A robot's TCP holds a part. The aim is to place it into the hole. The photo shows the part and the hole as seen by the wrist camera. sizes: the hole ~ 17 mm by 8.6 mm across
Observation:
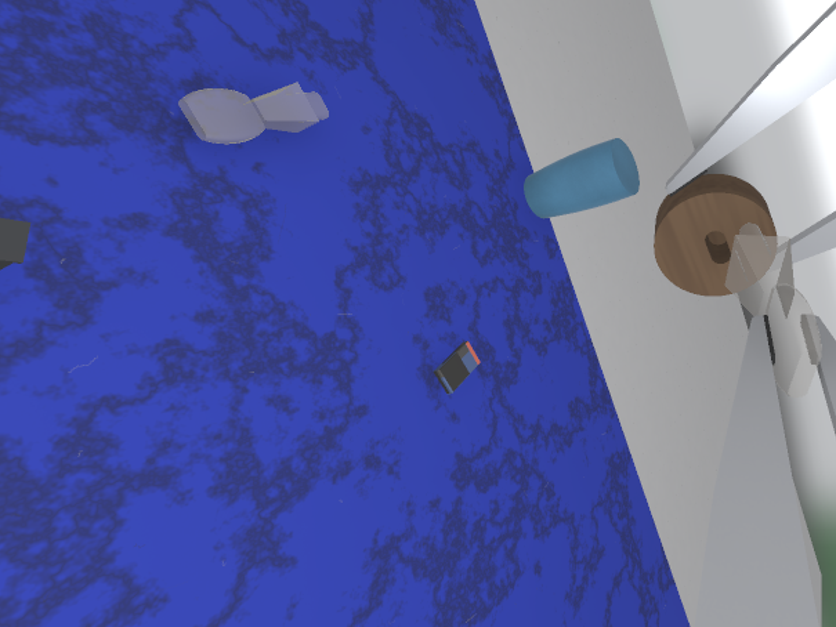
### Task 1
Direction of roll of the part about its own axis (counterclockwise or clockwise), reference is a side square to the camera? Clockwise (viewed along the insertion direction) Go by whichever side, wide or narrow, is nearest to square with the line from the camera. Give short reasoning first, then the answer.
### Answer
Across its leading end, its midline runs from (737, 239) to (756, 240)
Square to the camera, that would run from (738, 243) to (755, 236)
So it's rolled about 30° clockwise
=> clockwise
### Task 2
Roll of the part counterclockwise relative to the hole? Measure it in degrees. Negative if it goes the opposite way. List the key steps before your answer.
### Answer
Across its leading end, its midline runs from (737, 239) to (756, 240)
Matched to the hole, that would run from (738, 242) to (756, 236)
So it's rolled about 26° clockwise
=> -26
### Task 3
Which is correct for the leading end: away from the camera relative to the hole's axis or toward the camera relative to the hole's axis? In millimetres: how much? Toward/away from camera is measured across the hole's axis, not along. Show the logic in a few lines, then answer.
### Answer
Leading end at (747, 239), hole at (718, 247)
Gap along the axis ≈ 5.8 mm
Pushed straight in, it lands at (745, 232)
Its miss has a component of 10.3 px toward the camera
Scale that way ≈ 2.03 px/mm
Offset = 10.3 / 2.03 = 5.1 mm
=> 5.1 mm toward
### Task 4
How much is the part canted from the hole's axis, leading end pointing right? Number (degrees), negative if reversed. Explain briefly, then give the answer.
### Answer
Leading end at (747, 239)
50 mm back along its center line: (782, 323)
If it were straight, that would be at (766, 322)
The difference has a component of 16.2 px right
At about 3.22 px/mm, that's 16.2 / 3.22 = 5.0 mm
Its rear end leans asin(5.0 / 50) = 6° that way, so its leading end points left
=> -6
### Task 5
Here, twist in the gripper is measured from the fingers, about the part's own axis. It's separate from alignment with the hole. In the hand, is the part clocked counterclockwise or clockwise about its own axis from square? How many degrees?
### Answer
10° clockwise
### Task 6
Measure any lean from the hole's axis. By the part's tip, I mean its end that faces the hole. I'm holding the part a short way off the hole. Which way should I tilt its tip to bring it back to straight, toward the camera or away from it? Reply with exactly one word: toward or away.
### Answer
away
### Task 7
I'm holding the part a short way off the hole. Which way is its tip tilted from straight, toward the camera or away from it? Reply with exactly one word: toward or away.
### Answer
toward
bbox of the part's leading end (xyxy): [736, 223, 758, 255]
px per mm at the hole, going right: 2.4
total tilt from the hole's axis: 6°
